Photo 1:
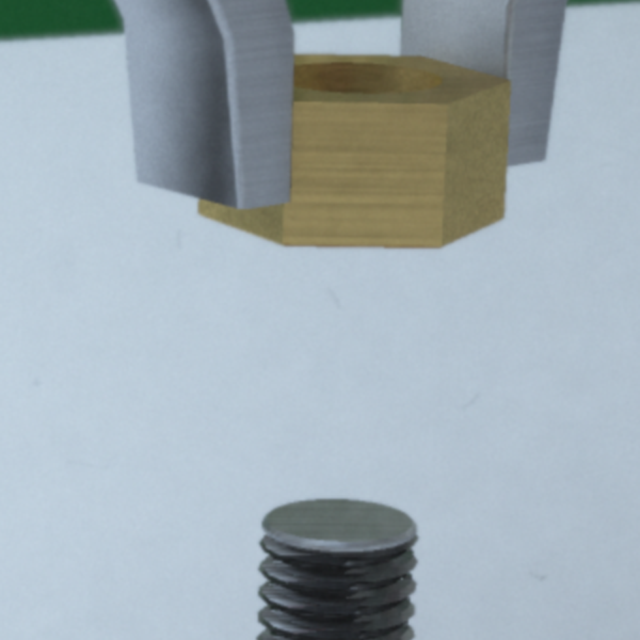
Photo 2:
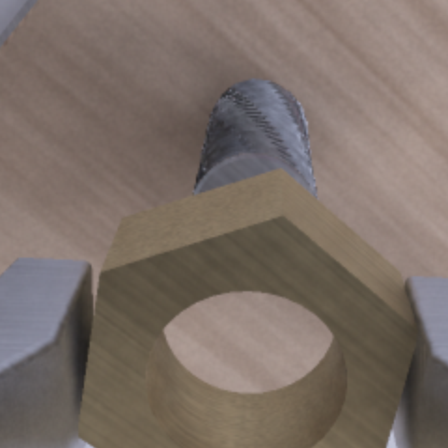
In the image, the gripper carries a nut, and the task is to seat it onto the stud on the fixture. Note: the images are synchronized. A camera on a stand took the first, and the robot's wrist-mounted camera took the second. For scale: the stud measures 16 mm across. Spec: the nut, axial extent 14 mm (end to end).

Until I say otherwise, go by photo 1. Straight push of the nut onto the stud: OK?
Yes. It's lined up and straight, so slide it straight on.
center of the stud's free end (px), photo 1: (339, 519)
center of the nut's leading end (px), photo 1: (351, 218)
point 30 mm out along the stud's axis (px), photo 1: (349, 221)
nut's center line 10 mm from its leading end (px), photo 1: (355, 115)
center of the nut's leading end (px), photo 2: (250, 316)
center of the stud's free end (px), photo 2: (254, 216)
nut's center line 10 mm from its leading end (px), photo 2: (248, 364)
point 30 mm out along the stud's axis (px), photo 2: (251, 316)
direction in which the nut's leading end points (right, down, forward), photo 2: [-0.11, -0.42, 0.90]
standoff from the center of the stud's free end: 30 mm
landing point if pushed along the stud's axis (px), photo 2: (254, 215)
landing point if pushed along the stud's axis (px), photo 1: (341, 520)
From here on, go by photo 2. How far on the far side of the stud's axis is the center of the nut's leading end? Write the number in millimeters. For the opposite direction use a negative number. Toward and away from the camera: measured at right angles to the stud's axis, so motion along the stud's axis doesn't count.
0
